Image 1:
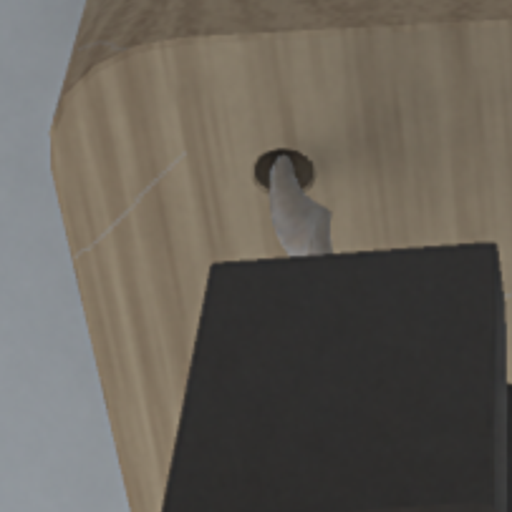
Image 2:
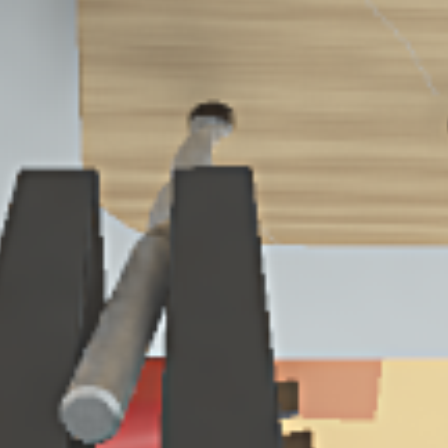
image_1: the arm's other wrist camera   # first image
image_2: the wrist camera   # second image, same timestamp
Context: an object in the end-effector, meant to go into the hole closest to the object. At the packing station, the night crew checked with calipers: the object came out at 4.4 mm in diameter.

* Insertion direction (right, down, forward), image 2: [-0.03, -0.52, 0.85]
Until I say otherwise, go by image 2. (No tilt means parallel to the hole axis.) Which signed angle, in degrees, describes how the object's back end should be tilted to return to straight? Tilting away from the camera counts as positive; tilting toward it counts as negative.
+20.3°
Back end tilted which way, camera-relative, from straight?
Toward the camera.
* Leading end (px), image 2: (212, 125)
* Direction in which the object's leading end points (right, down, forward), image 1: [-0.36, -0.35, 0.86]
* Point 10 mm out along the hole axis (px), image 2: (210, 189)
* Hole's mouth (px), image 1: (283, 173)
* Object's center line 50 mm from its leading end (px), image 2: (106, 378)
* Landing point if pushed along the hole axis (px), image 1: (282, 173)
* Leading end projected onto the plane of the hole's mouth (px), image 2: (212, 121)
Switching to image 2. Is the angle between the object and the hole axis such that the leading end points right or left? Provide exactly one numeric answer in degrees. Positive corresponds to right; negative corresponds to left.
8.3
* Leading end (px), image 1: (281, 179)
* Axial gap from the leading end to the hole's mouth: 0.7 mm
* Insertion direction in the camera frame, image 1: [-0.03, -0.53, 0.85]
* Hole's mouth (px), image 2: (212, 120)
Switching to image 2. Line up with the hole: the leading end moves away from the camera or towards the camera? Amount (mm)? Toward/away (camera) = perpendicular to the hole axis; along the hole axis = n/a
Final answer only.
Towards, 0.1 mm
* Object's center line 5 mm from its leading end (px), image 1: (298, 211)
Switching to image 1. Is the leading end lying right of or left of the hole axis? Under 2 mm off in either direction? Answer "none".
none
